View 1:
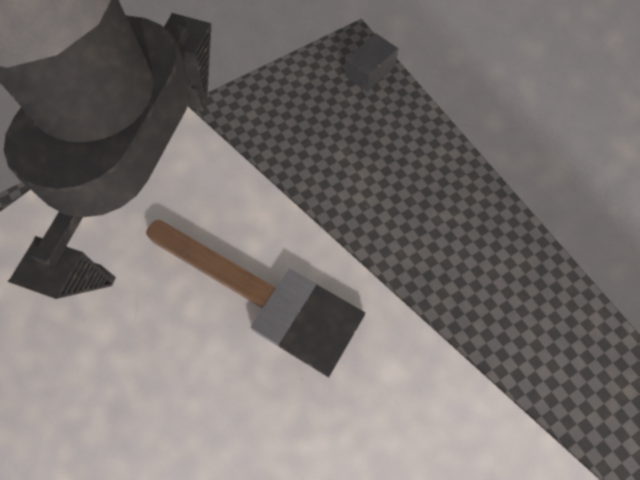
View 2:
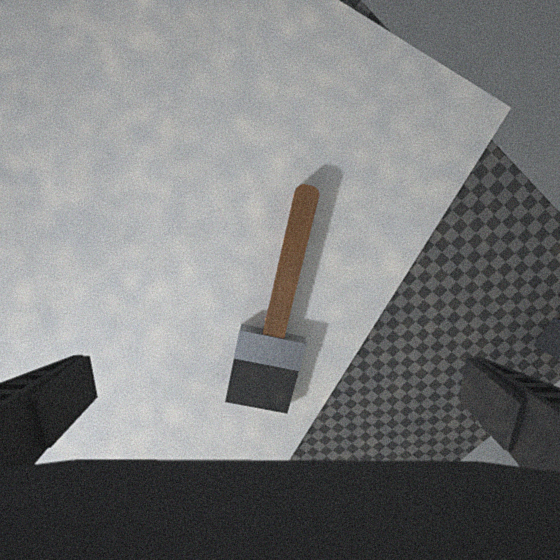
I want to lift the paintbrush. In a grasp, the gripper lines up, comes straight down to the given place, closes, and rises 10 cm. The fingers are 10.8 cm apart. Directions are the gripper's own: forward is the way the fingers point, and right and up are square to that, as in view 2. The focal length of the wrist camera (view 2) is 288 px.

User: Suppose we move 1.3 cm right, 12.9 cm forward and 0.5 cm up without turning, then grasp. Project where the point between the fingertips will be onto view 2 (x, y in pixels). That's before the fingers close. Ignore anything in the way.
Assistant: [297, 266]

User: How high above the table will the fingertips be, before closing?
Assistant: 2.4 cm

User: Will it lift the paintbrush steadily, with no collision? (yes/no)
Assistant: no
